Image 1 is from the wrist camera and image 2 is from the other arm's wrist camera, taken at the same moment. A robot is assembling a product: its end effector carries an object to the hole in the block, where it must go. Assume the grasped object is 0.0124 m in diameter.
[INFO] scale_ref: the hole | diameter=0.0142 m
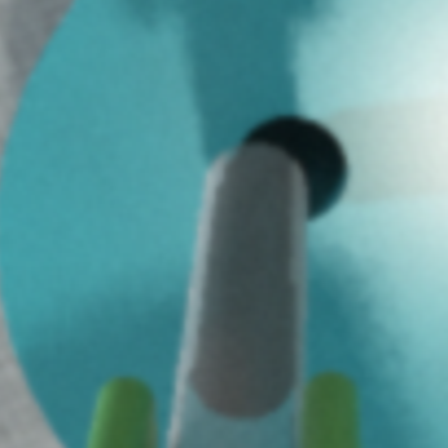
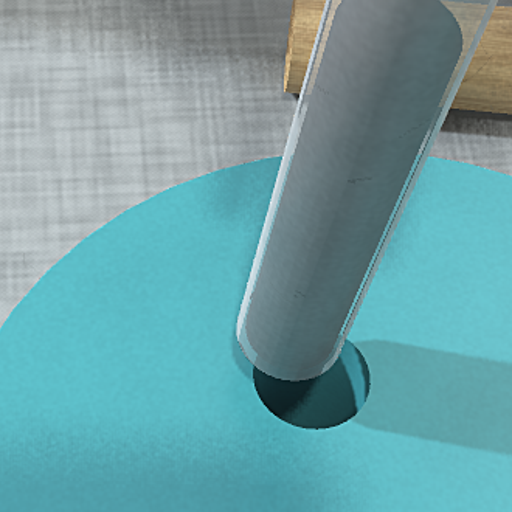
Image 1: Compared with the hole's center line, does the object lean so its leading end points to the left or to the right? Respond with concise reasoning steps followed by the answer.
Leading end at (255, 189)
50 mm back along its center line: (242, 373)
If it were straight, that would be at (210, 374)
The difference has a component of 31.1 px to the right
At about 10.29 px/mm, that's 31.1 / 10.29 = 3.0 mm
Its back end leans asin(3.0 / 50) = 3° that way, so its leading end points to the left
Answer: Left
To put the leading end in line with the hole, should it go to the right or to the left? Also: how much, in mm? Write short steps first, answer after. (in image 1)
Leading end at (255, 189), hole at (291, 170)
Gap along the axis ≈ 6.9 mm
Pushed straight in, it lands at (260, 169)
Its miss has a component of 30.4 px to the left
Scale that way ≈ 8.09 px/mm
Offset = 30.4 / 8.09 = 3.8 mm
Answer: Right, 3.8 mm
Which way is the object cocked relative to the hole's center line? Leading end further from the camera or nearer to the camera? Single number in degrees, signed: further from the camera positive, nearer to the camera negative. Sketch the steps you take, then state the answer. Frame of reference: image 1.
Leading end at (255, 189)
50 mm back along its center line: (242, 373)
If it were straight, that would be at (210, 374)
The difference has a component of 7.3 px nearer to the camera
At about 9.23 px/mm, that's 7.3 / 9.23 = 0.8 mm
Its back end leans asin(0.8 / 50) = 1° that way, so its leading end points further from the camera
Answer: 1
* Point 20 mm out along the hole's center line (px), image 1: (278, 231)
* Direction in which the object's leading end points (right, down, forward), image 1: [-0.02, -0.44, 0.90]
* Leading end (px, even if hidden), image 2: (288, 337)
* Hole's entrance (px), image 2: (311, 376)
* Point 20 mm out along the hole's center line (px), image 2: (337, 285)
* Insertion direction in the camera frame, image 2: [-0.04, 0.47, 0.88]
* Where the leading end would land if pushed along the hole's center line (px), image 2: (281, 366)
